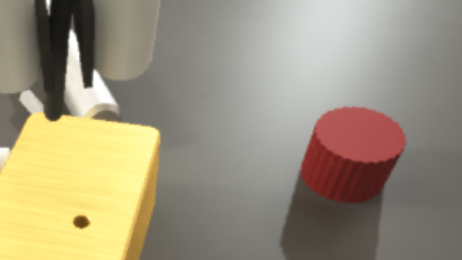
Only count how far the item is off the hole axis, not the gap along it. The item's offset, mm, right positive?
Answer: -5.6 mm
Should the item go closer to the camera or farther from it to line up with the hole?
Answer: Closer
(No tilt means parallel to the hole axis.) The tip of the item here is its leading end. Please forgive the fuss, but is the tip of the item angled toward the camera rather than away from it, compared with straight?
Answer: No
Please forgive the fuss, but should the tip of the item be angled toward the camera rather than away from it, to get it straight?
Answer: Yes
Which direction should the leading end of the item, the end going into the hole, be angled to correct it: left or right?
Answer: right
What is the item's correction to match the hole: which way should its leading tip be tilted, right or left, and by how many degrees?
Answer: Right, 8 degrees
